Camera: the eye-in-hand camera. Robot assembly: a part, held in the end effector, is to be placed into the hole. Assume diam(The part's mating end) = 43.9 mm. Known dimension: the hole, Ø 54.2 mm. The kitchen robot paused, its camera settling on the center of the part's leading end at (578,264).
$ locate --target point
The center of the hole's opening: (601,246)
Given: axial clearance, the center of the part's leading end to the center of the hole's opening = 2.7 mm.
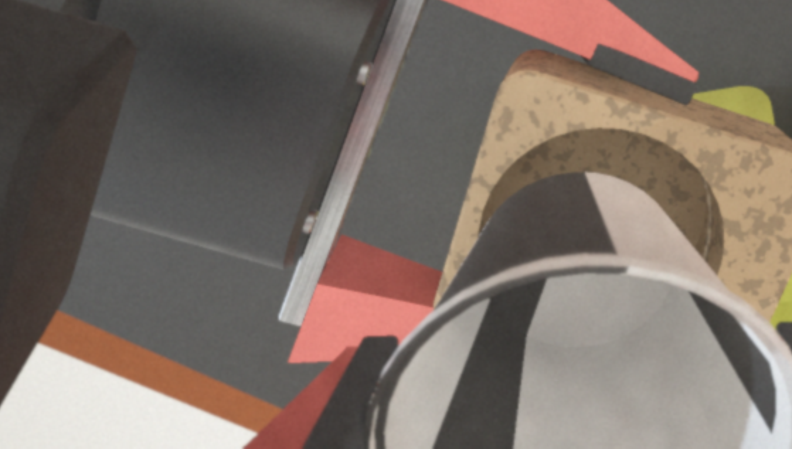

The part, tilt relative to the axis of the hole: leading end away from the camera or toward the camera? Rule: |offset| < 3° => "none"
Toward
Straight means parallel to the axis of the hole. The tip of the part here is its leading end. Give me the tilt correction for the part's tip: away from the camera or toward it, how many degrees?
Away from the camera, 4°
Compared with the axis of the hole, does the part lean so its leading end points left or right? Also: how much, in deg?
Left, 2°
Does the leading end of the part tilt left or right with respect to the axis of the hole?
Left
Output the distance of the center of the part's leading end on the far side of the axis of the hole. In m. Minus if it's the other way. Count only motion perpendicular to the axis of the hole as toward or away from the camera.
0.0027
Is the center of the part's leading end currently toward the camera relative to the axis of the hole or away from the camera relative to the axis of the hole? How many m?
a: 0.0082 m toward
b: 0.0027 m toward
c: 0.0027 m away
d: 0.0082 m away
c
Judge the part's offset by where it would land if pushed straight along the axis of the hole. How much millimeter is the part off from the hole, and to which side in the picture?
5.2 mm to the left
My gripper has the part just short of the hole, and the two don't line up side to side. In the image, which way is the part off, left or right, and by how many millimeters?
Left, 5.2 mm
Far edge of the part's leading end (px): (583,347)
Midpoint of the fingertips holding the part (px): (588,366)
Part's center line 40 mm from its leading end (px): (588,408)
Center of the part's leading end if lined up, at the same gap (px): (601,252)
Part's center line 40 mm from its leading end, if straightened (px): (580,393)
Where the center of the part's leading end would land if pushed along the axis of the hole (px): (578,258)
